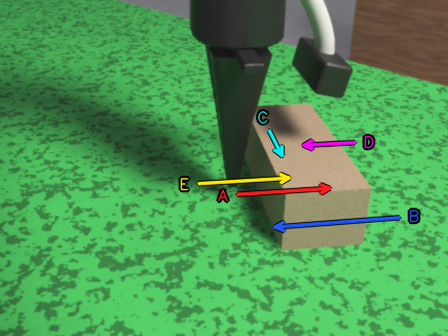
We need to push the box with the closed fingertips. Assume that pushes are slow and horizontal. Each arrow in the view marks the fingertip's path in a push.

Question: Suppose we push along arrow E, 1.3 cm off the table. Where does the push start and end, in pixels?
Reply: From (199, 183) to (289, 178)

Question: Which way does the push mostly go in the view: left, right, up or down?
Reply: right

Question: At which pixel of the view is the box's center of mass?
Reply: (297, 167)

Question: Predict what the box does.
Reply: It slides along with almost no turn.
